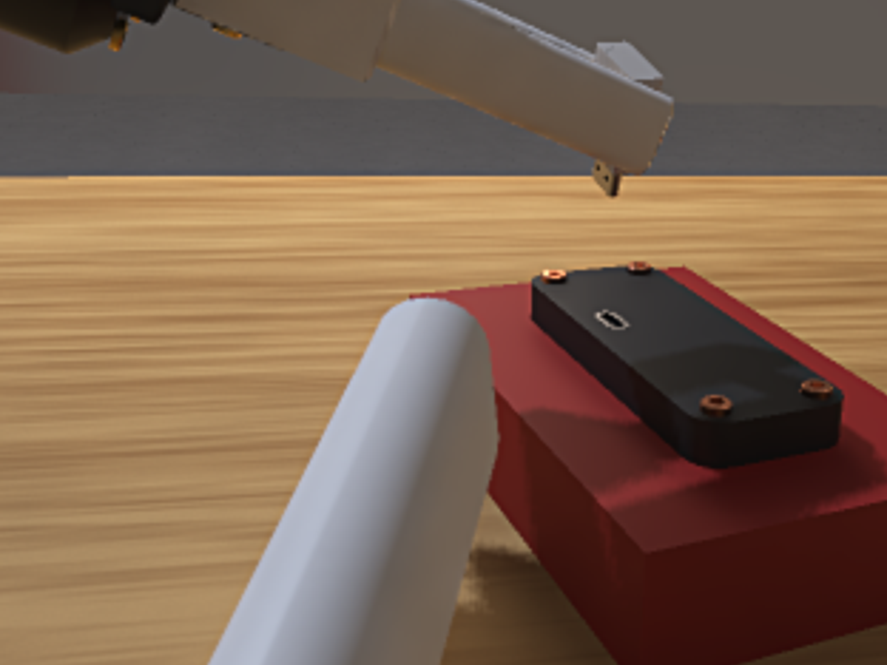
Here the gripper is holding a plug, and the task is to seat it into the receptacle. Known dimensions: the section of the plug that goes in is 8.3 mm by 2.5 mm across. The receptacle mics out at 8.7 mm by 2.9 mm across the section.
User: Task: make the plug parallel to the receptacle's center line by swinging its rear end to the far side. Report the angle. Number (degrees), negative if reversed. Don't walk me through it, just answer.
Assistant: 16

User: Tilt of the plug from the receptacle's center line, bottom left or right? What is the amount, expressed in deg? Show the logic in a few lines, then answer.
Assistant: Bottom at [604, 186]
20 mm back along its center line: [623, 95]
If it were straight, that would be at [607, 84]
The difference has a component of 15.5 px right
At about 5.29 px/mm, that's 15.5 / 5.29 = 2.9 mm
Its rear end leans asin(2.9 / 20) = 8° that way, so its bottom points left
Answer: left, 8°

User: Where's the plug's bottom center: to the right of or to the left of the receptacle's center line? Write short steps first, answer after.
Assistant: Bottom at [604, 186], receptacle at [611, 320]
Gap along the axis ≈ 29.5 mm
Pushed straight in, it lands at [600, 326]
Its miss has a component of 10.9 px left
Scale that way ≈ 4.82 px/mm
Offset = 10.9 / 4.82 = 2.3 mm
Answer: left

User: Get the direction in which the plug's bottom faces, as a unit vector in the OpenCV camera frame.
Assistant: [-0.22, 0.77, 0.60]

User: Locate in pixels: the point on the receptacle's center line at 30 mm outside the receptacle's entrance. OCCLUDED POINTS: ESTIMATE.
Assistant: [616, 179]

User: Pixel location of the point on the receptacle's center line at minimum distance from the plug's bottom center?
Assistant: [616, 182]
